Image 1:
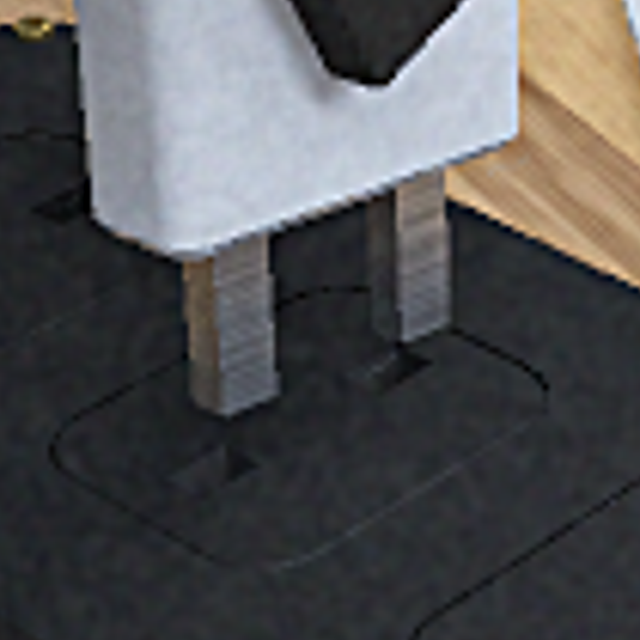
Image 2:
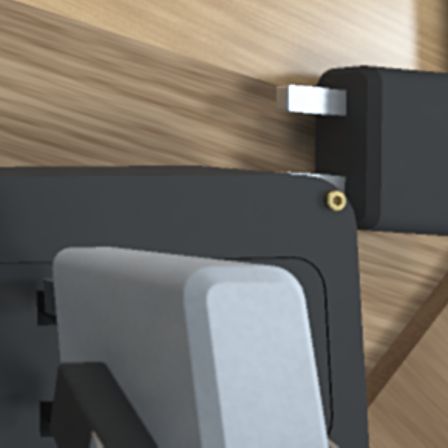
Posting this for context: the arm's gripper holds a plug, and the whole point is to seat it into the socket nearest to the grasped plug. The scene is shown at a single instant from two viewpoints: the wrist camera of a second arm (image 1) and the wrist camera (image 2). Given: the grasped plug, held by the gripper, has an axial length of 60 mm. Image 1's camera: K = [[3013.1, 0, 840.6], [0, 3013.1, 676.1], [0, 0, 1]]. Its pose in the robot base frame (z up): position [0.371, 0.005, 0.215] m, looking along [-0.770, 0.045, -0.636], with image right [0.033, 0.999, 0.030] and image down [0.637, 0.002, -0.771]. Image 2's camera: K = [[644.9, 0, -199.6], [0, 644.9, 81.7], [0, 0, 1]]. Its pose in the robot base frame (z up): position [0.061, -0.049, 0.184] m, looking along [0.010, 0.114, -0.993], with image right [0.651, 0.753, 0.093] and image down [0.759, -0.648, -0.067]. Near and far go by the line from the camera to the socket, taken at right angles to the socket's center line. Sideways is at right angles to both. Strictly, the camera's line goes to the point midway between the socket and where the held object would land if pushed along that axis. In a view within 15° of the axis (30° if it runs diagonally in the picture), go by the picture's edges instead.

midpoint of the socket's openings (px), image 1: (303, 419)
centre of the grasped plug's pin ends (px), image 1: (326, 367)
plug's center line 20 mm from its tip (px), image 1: (315, 162)
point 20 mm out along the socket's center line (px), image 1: (284, 233)
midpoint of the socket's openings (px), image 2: (49, 362)
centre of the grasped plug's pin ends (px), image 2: (58, 353)
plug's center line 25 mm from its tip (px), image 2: (119, 386)
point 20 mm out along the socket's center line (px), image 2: (104, 405)
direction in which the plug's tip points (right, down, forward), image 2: [0.00, 0.20, 0.98]
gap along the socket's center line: 4 mm
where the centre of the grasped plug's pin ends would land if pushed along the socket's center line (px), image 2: (48, 346)
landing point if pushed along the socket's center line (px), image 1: (329, 404)
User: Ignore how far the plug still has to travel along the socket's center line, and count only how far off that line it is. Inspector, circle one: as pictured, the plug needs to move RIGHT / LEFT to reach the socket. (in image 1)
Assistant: Left
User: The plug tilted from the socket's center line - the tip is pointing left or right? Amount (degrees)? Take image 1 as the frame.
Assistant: 2 degrees left
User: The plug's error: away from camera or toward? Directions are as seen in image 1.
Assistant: Away from the camera.
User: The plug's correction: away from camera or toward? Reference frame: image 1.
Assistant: Toward the camera.
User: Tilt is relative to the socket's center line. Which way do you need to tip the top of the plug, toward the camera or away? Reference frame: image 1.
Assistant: toward
